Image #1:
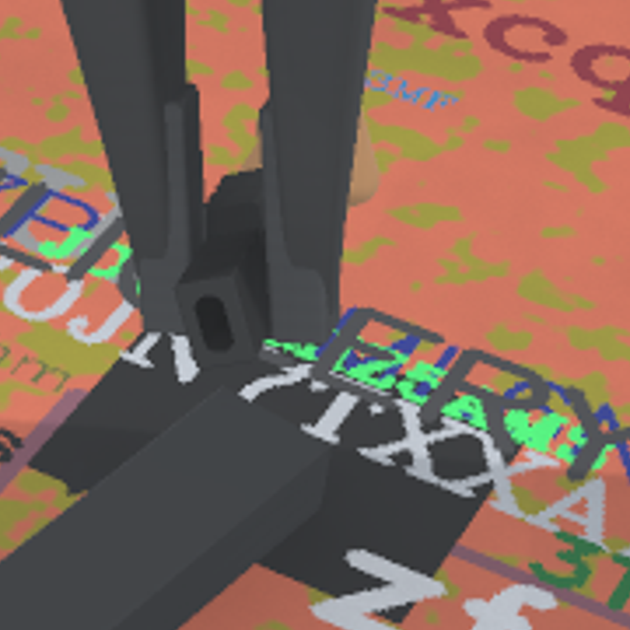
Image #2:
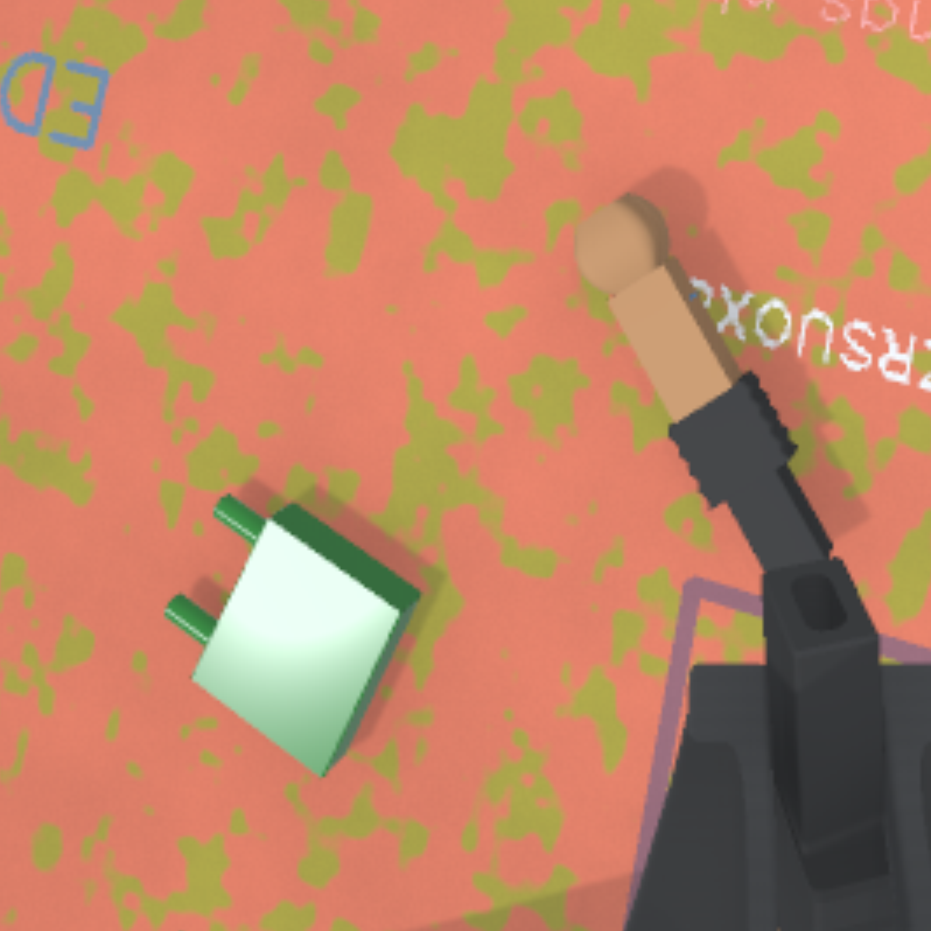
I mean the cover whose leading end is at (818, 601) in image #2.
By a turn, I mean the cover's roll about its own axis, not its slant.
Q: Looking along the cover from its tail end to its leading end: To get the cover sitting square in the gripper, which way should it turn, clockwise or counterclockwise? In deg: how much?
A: counterclockwise, 13°

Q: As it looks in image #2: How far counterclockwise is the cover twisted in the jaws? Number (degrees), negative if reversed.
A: 13

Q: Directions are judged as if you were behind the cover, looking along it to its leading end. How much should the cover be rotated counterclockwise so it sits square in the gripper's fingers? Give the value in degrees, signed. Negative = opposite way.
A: 13

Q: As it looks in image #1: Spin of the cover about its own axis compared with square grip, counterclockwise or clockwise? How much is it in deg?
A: counterclockwise, 13°
